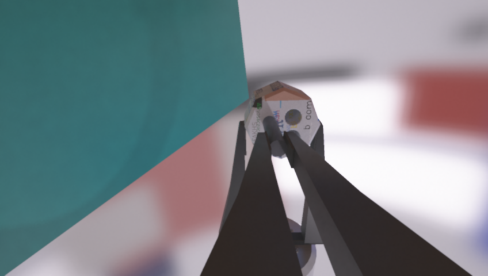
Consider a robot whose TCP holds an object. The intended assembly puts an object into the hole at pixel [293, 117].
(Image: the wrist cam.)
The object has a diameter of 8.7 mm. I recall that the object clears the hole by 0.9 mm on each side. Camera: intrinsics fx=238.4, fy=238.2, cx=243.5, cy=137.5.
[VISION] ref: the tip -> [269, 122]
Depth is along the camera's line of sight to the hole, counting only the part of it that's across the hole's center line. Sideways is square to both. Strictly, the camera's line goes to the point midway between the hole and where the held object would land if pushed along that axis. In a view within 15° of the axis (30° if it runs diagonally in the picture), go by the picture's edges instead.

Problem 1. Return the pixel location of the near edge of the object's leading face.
[266, 116]

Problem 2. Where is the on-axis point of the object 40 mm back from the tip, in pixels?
[278, 148]

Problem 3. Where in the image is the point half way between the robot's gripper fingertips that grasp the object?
[274, 139]

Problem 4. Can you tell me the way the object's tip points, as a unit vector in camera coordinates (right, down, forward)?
[-0.01, -0.37, 0.93]

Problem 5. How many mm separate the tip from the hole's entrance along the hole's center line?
0 mm

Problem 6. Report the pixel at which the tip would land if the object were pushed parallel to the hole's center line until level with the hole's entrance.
[269, 122]

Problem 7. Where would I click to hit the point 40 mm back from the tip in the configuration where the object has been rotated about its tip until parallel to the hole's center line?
[278, 148]

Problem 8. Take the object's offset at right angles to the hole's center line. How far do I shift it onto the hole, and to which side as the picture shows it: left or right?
15 mm to the right

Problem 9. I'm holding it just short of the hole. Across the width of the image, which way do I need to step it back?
To the right.

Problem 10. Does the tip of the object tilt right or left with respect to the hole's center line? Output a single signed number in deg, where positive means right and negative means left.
0

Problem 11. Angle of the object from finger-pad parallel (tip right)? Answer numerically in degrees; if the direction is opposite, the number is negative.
0
